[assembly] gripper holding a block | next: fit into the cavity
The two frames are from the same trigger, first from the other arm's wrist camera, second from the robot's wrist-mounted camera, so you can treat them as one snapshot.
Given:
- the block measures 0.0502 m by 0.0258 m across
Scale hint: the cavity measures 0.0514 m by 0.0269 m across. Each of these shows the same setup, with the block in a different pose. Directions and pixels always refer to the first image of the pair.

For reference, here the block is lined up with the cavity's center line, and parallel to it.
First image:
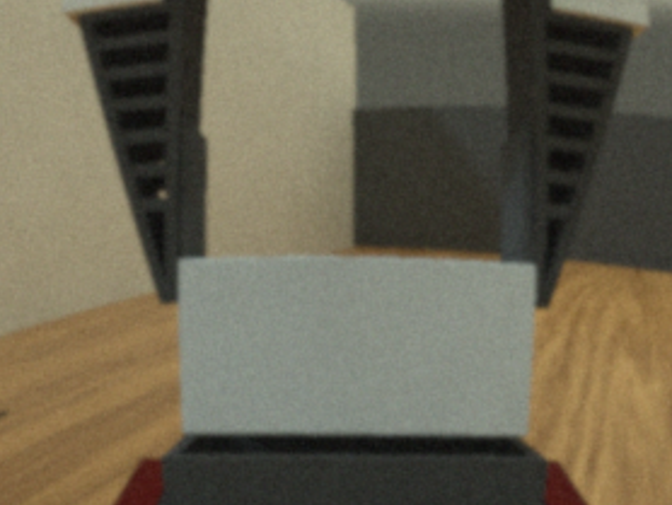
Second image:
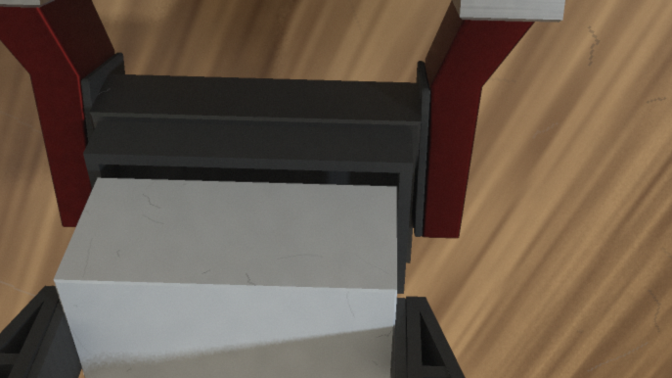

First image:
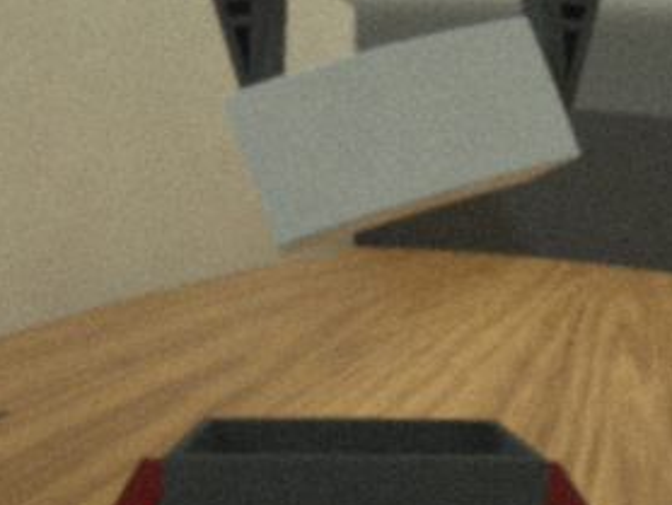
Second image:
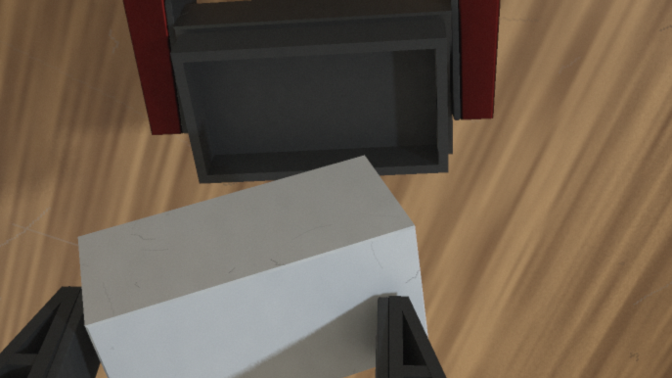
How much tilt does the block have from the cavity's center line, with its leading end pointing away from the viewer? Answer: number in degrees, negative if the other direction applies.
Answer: 4
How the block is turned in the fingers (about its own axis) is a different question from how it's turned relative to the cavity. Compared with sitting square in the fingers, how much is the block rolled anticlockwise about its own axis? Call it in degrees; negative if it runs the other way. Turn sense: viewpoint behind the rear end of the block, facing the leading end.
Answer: 9
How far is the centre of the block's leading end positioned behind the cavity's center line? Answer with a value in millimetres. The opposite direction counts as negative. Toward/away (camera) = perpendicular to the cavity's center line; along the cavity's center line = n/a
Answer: 7.9
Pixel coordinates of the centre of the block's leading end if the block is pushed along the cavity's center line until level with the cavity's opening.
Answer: (415, 426)

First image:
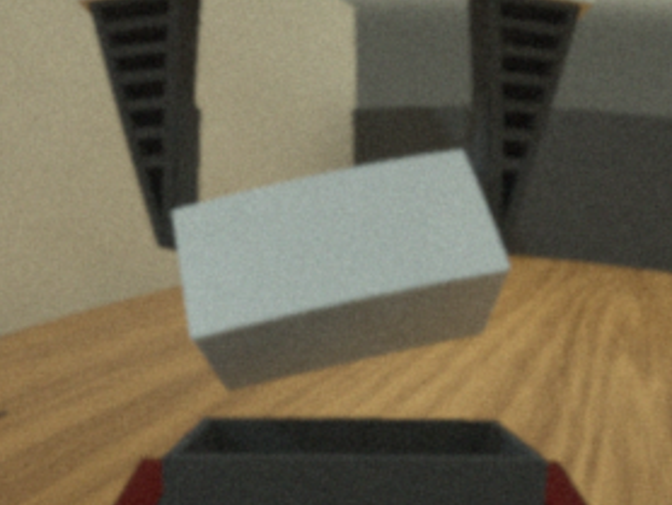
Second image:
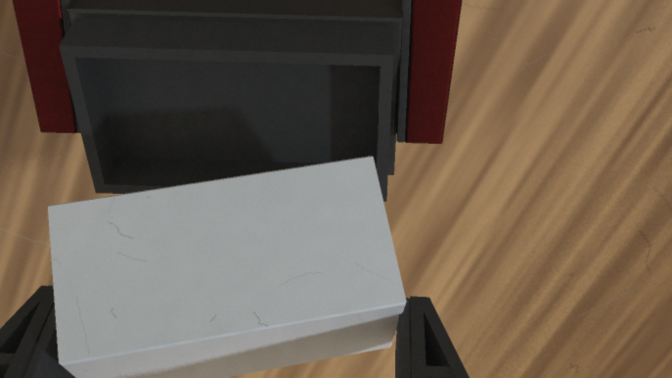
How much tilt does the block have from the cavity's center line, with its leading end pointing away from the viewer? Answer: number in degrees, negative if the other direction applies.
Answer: -27
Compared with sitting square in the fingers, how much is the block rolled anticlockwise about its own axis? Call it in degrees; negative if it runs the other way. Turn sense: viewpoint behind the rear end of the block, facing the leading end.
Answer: -3
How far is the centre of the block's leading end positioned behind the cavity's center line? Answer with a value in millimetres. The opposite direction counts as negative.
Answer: 6.2
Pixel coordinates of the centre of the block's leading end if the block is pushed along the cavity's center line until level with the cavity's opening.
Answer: (354, 427)

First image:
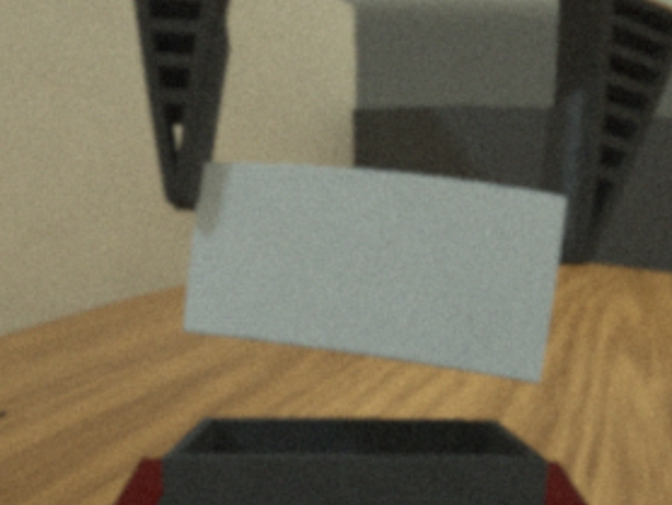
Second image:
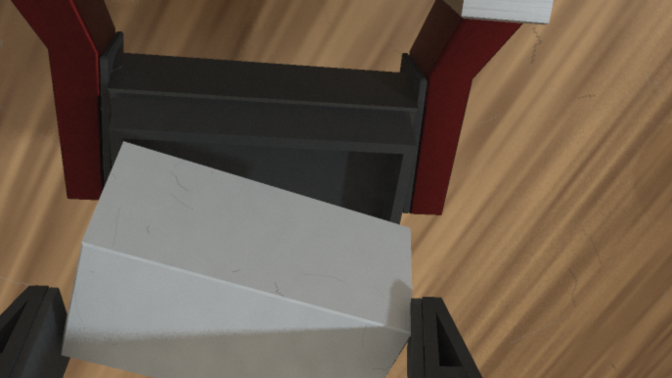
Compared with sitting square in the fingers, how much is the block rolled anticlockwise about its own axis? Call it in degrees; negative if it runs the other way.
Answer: -19
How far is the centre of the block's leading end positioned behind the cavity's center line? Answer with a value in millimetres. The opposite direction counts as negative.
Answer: -3.4
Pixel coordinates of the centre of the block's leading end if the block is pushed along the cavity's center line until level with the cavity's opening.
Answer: (366, 439)
